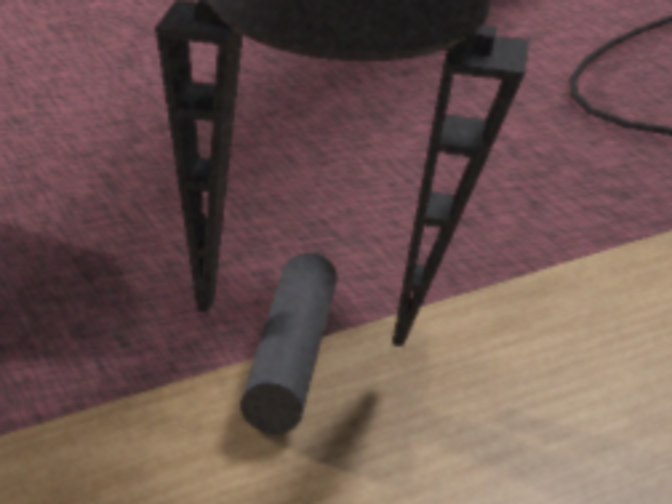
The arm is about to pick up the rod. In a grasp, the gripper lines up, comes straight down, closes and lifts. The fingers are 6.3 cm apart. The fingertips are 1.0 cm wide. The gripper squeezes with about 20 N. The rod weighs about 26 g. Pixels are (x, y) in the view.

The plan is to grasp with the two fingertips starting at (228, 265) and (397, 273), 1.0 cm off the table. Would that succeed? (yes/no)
no
